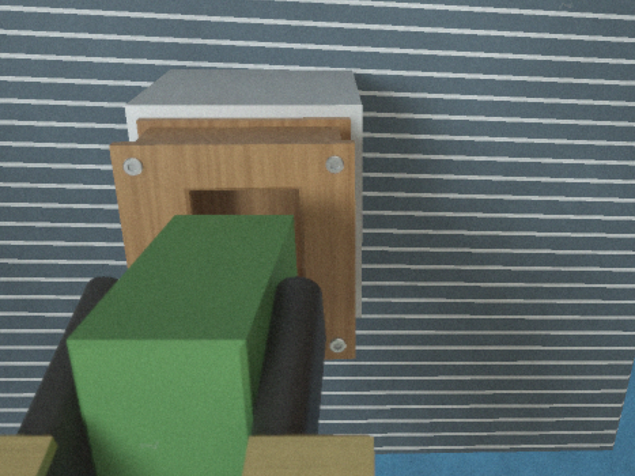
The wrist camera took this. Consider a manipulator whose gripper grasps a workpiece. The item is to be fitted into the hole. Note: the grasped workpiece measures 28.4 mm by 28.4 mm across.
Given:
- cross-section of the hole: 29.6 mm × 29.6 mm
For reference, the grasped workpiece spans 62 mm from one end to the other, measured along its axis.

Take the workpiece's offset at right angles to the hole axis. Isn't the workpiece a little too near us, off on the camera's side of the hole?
Yes

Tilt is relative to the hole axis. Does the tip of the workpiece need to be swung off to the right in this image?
No.

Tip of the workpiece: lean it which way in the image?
Left
